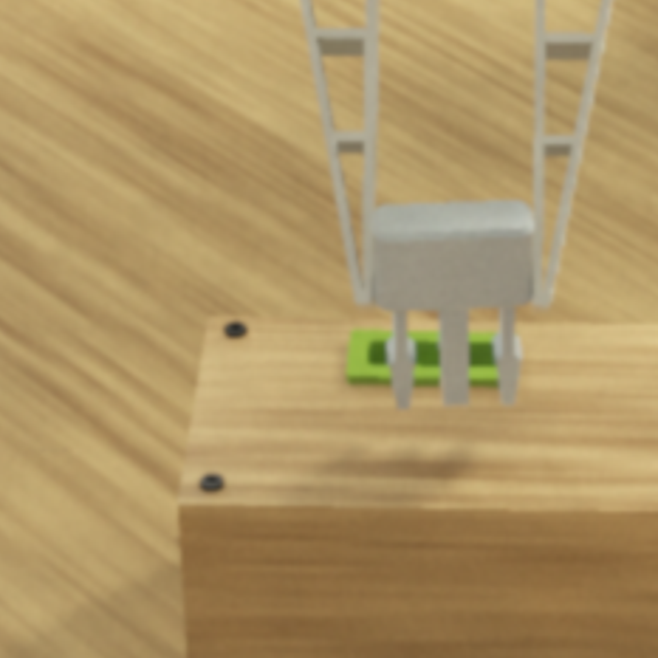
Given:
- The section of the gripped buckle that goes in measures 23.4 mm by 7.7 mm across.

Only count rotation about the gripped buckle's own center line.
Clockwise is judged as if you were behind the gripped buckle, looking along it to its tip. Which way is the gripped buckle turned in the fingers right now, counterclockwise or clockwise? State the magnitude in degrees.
counterclockwise, 5°
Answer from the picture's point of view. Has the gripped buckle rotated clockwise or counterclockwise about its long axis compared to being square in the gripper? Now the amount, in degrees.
counterclockwise, 5°
